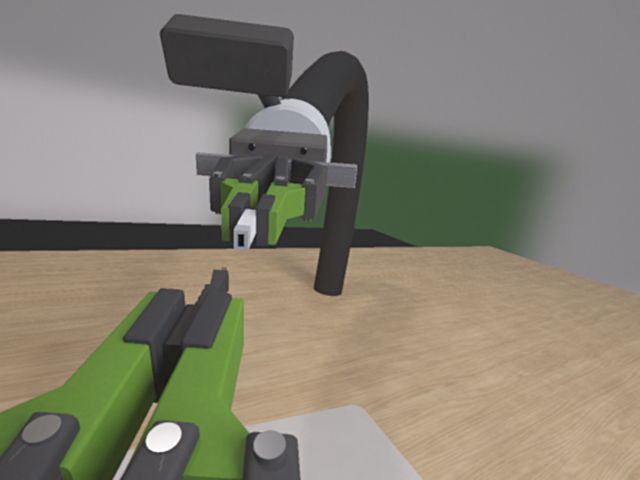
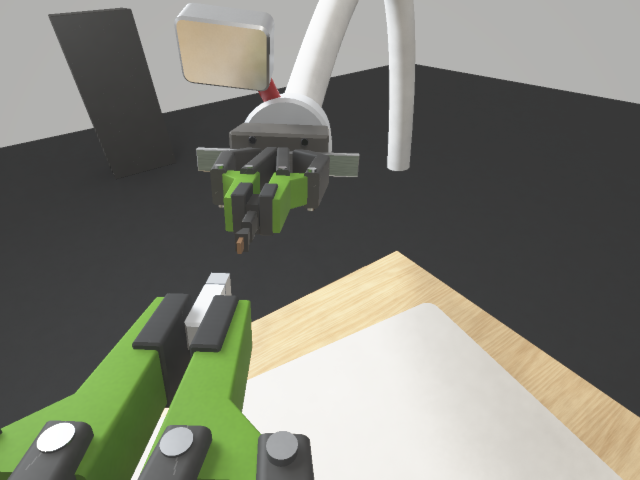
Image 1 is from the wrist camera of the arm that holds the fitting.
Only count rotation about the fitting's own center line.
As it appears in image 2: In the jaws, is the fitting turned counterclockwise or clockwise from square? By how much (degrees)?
0°
